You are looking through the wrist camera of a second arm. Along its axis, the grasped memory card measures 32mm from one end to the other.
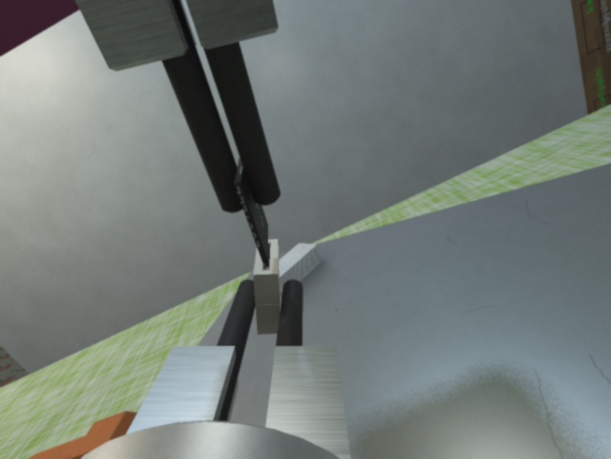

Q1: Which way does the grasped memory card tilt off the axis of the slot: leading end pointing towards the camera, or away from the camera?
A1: Away
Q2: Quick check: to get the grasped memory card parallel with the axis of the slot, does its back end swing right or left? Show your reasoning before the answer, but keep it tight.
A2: Leading end at (265, 243)
30 mm back along its center line: (241, 172)
If it were straight, that would be at (262, 164)
The difference has a component of 20.2 px left
At about 3.0 px/mm, that's 20.2 / 3.0 = 6.7 mm
Its back end leans asin(6.7 / 30) = 13° that way, so its leading end points right
Answer: Right
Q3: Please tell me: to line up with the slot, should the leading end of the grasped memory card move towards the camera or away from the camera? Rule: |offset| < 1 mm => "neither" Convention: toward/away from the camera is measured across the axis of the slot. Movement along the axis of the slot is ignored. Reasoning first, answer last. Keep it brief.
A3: Leading end at (265, 243), slot at (266, 255)
Gap along the axis ≈ 10.3 mm
Pushed straight in, it lands at (267, 267)
Its miss has a component of 11.9 px towards the camera
Scale that way ≈ 1.17 px/mm
Offset = 11.9 / 1.17 = 10.2 mm
Answer: Away
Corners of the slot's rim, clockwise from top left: (264, 242), (270, 242), (269, 269), (262, 269)
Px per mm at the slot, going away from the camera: 1.1
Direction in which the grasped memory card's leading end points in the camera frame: [0.20, 0.80, 0.56]
